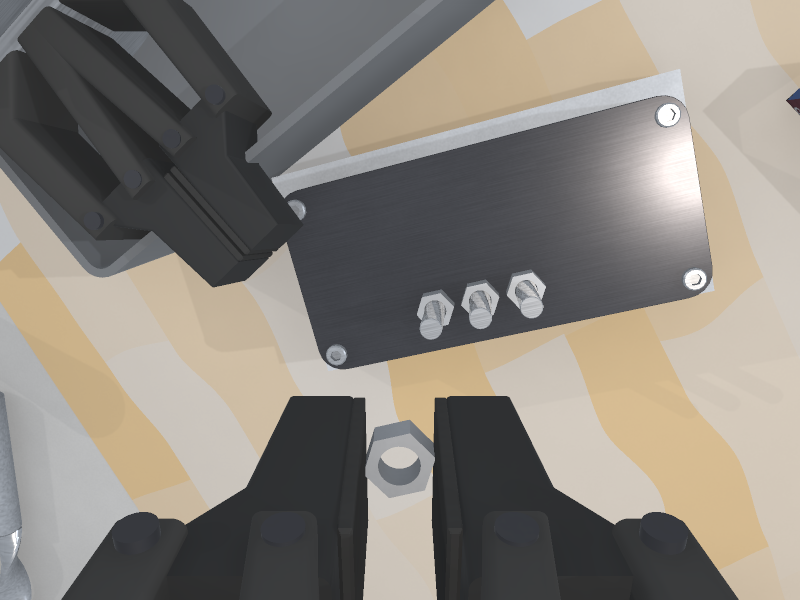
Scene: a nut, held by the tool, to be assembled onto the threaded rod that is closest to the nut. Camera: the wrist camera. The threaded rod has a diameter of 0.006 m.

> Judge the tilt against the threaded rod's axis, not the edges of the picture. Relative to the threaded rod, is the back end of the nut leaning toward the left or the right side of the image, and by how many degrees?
Toward the right side, 7 degrees
